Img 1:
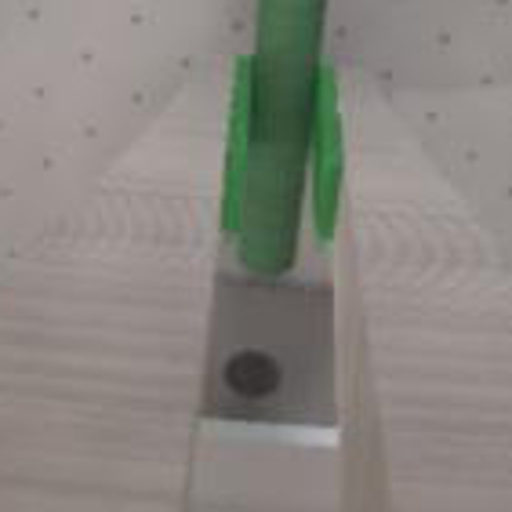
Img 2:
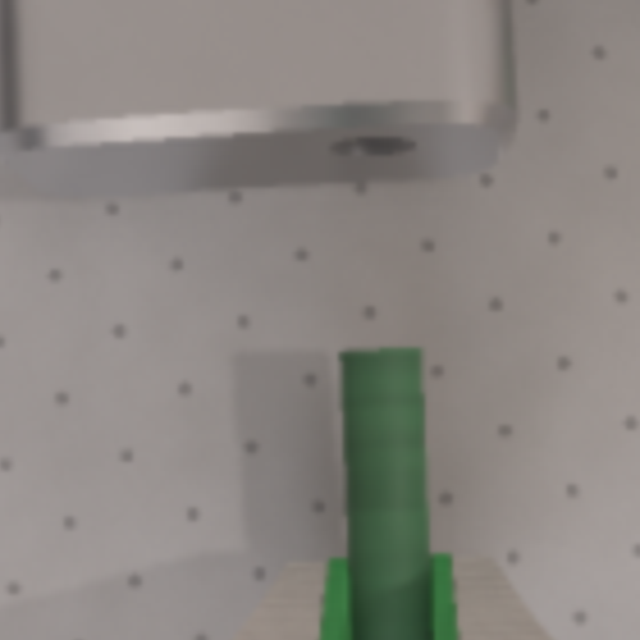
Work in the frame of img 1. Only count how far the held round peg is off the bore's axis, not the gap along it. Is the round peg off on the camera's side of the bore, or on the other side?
the other side

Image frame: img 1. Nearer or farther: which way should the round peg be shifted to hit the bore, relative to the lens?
Nearer

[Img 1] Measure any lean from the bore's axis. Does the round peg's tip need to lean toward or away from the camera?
It needs to lean away from the camera.

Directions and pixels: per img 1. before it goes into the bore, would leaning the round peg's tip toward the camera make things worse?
yes
